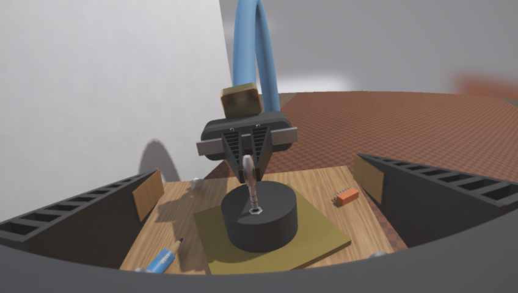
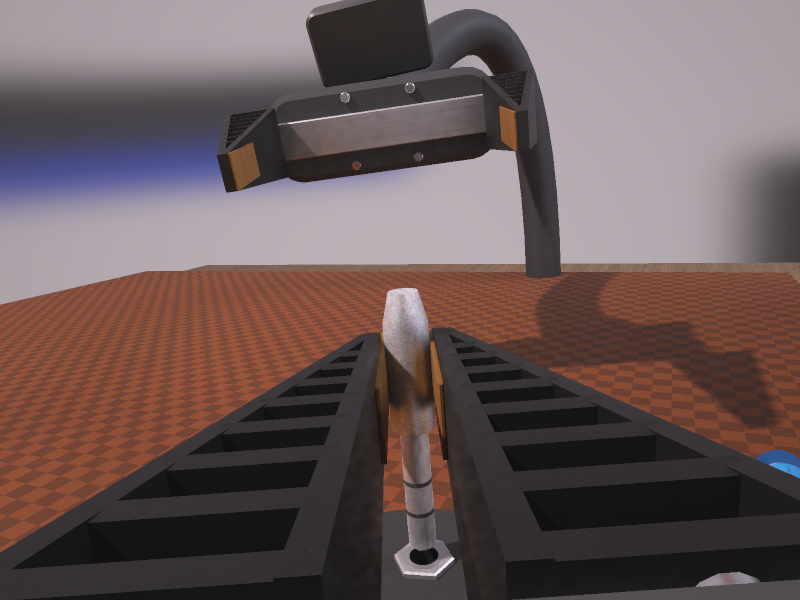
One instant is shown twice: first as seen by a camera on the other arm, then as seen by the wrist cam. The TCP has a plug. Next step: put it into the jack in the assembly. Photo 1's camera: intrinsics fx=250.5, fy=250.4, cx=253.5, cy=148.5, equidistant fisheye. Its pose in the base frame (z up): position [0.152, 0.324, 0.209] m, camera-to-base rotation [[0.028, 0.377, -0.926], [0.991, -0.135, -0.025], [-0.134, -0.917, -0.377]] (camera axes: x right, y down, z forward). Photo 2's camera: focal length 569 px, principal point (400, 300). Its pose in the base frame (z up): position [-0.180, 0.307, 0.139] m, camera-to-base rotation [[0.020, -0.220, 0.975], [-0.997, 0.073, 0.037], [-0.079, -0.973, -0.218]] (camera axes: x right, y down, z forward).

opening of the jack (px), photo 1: (255, 210)
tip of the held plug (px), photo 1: (255, 208)
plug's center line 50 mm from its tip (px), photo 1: (248, 166)
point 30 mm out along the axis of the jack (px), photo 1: (251, 186)
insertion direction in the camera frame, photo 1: [0.13, 0.92, 0.38]
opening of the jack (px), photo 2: (423, 555)
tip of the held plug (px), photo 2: (423, 544)
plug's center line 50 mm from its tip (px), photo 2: (406, 339)
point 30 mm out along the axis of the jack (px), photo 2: (414, 437)
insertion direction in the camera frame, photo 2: [0.08, 0.97, 0.22]
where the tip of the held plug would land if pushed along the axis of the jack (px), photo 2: (423, 554)
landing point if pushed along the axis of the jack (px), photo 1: (255, 210)
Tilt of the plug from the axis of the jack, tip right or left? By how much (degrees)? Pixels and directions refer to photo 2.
0 degrees
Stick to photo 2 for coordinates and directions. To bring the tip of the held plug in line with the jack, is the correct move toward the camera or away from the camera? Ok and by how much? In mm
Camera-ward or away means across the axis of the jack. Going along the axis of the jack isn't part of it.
0 mm
